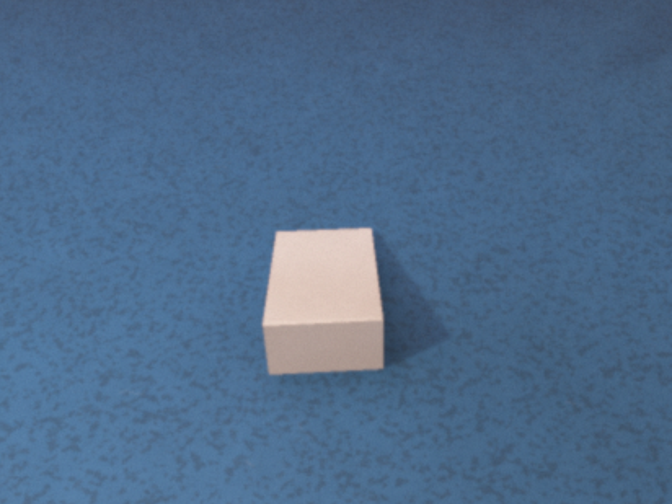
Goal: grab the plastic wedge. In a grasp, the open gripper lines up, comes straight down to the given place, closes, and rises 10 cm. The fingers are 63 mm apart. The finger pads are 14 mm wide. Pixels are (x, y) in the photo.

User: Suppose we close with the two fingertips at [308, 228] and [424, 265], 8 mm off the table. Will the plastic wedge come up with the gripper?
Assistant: No.
